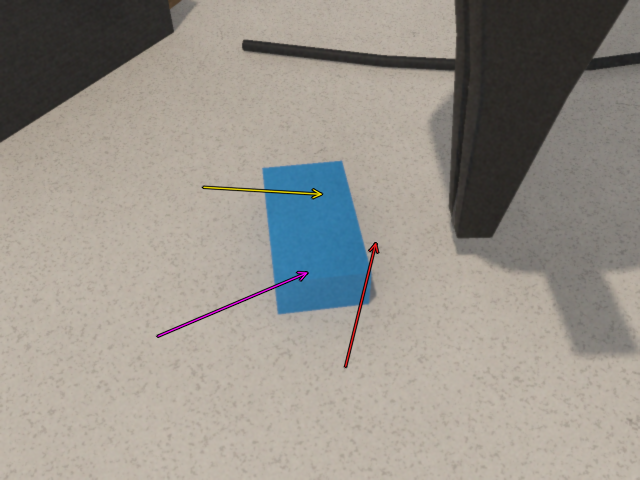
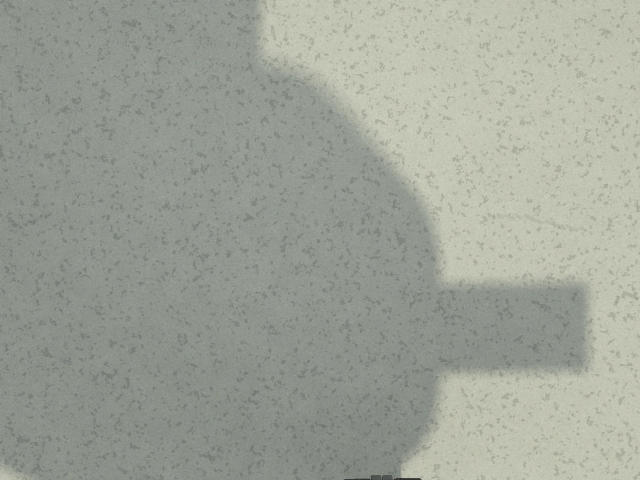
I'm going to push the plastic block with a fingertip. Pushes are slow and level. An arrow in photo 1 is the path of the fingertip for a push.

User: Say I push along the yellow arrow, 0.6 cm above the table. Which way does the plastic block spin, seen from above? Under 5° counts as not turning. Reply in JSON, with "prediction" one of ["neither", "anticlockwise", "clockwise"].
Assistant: {"prediction": "clockwise"}
